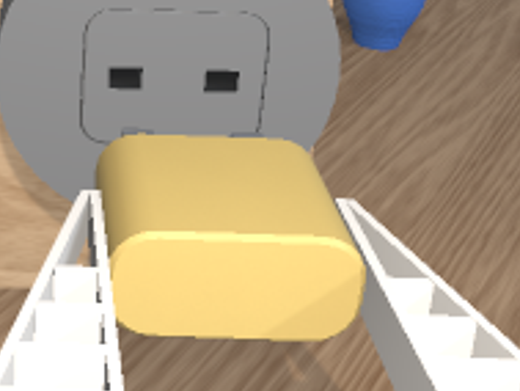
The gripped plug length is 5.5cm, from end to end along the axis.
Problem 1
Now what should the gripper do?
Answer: It's lined up and straight, so guide it straight in.
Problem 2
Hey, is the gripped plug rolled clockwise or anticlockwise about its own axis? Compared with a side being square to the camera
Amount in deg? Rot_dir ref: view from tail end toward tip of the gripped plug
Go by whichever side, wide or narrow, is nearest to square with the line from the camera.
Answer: clockwise, 19.4 deg
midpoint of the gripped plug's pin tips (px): (190, 138)
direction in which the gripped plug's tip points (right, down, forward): [0.02, -0.35, 0.94]
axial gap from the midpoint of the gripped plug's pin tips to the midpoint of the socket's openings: 31 mm
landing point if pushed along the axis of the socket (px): (173, 78)
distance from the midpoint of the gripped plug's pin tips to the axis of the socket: 0 mm
